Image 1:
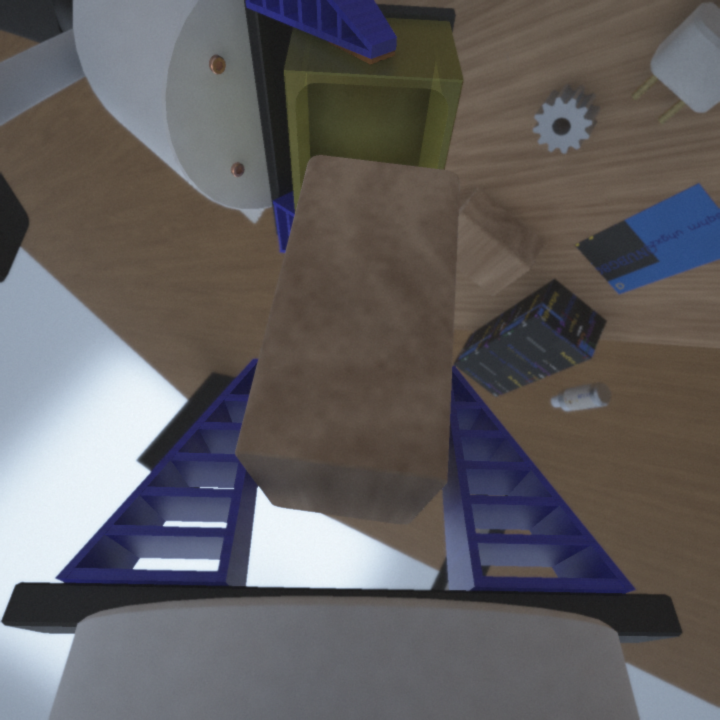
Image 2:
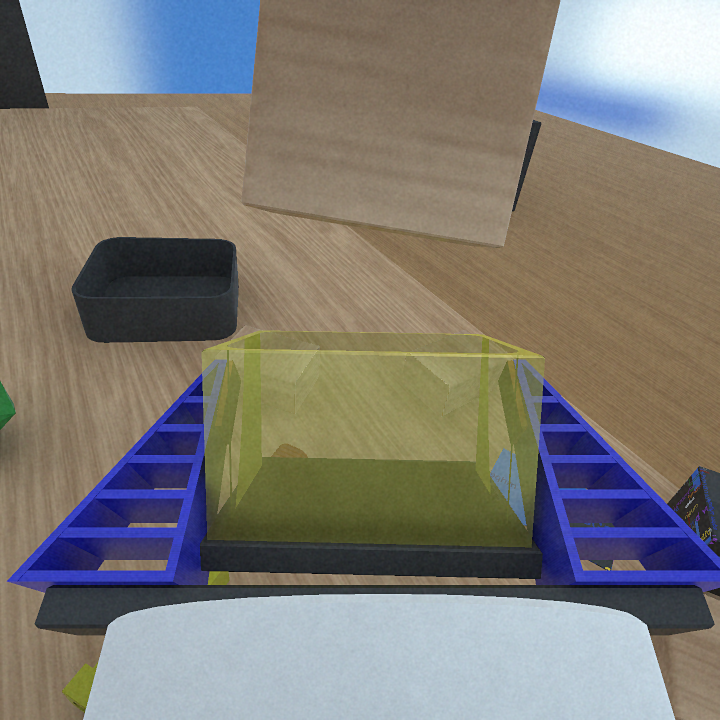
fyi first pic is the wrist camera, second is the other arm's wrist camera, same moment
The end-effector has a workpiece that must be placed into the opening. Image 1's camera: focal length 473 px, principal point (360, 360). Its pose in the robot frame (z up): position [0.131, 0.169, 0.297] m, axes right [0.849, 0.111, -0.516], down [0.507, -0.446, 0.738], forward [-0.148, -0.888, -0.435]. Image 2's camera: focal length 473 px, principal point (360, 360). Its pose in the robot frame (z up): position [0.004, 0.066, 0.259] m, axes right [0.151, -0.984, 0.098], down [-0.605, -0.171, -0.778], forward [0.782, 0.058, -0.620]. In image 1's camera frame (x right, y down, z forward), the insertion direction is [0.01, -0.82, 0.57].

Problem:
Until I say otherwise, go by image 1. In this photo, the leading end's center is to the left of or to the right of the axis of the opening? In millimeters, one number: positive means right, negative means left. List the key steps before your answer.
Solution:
Leading end at (376, 239), opening at (367, 184)
Gap along the axis ≈ 23.8 mm
Pushed straight in, it lands at (375, 184)
Its miss has a component of 8.9 px right
Scale that way ≈ 3.47 px/mm
Offset = 8.9 / 3.47 = 2.6 mm
Answer: 2.6

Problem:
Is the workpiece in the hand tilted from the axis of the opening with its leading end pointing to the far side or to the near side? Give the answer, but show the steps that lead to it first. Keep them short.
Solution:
If it were straight, the workpiece would be seen about 41° from end-on
It's seen about 49° from end-on
Its back end leans 49 - 41 = 8° to the far side, so its leading end points to the near side
Answer: Near side

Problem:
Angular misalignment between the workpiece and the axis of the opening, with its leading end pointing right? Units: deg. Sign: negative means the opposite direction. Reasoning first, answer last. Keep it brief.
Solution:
Leading end at (376, 239)
50 mm back along its center line: (350, 422)
If it were straight, that would be at (379, 409)
The difference has a component of 29.2 px left
At about 4.88 px/mm, that's 29.2 / 4.88 = 6.0 mm
Its back end leans asin(6.0 / 50) = 7° that way, so its leading end points right
Answer: 7

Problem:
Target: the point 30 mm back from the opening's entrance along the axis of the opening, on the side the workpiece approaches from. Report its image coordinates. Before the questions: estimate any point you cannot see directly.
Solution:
(366, 256)

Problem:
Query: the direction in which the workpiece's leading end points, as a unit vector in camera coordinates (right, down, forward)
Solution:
[0.13, -0.88, 0.45]

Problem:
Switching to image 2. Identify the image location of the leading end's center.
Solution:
(372, 228)

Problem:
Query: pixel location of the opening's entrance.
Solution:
(371, 340)

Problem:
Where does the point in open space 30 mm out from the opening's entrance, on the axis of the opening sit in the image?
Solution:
(374, 196)

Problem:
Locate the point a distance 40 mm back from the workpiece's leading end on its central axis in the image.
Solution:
(407, 16)

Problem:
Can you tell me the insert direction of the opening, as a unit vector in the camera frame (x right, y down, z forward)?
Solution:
[-0.02, 0.99, 0.14]

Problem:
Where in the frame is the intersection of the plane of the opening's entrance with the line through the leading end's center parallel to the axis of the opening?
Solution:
(370, 339)

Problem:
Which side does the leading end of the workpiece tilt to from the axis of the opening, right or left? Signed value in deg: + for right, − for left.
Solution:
-8

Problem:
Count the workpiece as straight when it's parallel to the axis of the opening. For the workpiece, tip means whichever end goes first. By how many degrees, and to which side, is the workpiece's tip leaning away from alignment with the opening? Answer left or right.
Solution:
8 degrees, left
